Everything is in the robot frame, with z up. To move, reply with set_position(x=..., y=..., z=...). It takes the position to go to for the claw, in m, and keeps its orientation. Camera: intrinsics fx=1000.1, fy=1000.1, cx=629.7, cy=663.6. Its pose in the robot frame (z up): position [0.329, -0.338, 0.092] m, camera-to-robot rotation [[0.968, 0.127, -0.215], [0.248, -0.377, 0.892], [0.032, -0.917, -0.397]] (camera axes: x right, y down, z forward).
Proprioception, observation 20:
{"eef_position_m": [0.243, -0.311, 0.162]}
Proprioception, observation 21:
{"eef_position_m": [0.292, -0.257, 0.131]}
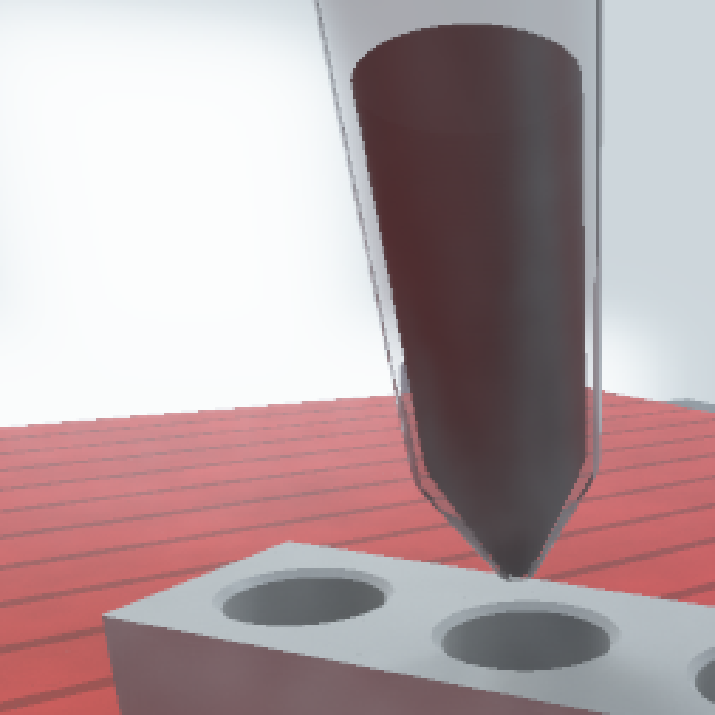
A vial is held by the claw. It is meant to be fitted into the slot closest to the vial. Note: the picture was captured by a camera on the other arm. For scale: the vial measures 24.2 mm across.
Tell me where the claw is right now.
[0.292, -0.257, 0.131]
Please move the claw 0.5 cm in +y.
set_position(x=0.292, y=-0.252, z=0.131)
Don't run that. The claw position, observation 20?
[0.243, -0.311, 0.162]
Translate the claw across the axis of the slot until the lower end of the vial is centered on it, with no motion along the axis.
set_position(x=0.293, y=-0.255, z=0.131)
